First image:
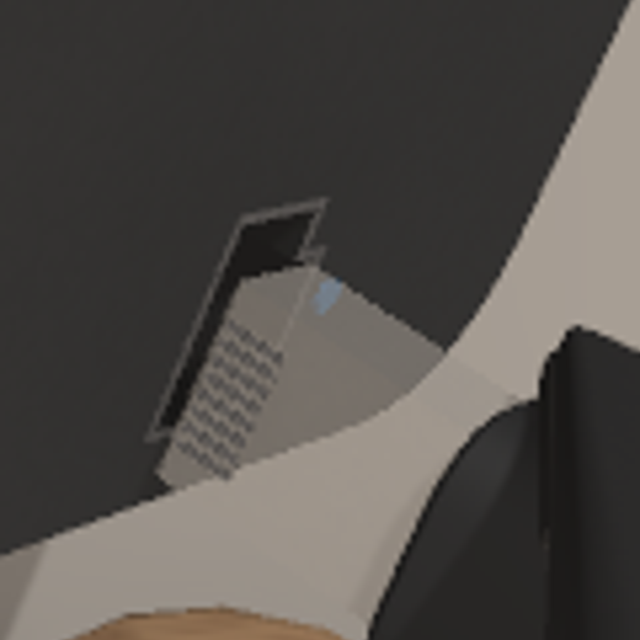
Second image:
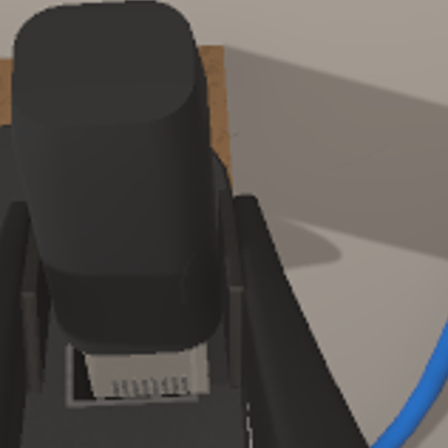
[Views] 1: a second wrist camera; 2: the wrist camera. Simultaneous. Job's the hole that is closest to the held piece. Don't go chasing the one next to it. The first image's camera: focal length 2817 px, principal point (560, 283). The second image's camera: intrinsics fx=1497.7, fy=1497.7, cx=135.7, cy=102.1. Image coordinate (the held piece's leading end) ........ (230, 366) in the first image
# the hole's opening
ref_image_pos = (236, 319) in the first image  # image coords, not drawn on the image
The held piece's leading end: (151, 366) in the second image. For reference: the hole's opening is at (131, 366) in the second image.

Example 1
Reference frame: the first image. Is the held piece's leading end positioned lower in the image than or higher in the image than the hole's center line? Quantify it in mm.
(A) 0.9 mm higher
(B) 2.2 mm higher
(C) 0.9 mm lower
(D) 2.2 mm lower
D
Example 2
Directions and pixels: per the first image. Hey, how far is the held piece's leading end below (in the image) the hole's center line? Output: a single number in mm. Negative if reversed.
2.2
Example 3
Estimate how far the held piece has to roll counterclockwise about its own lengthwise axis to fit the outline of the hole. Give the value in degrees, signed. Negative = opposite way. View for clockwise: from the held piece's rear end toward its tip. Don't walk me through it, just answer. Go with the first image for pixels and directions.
0.0
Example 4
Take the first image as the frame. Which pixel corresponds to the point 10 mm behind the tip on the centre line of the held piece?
(384, 470)
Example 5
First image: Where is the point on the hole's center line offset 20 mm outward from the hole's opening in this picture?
(551, 529)
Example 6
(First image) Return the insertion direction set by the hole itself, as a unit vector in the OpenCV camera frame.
[-0.80, -0.51, 0.32]
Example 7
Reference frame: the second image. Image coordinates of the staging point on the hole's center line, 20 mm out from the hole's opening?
(113, 267)
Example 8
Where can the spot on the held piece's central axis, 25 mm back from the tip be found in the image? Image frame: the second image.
(130, 238)
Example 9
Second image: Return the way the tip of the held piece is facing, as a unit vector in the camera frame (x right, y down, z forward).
[0.08, 0.60, 0.80]
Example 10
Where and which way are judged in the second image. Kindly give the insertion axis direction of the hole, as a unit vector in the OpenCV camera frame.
[0.08, 0.60, 0.80]
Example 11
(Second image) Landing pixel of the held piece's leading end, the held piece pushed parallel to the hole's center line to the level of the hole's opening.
(151, 371)
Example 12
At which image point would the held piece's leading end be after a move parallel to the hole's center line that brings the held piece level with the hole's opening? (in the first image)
(214, 355)
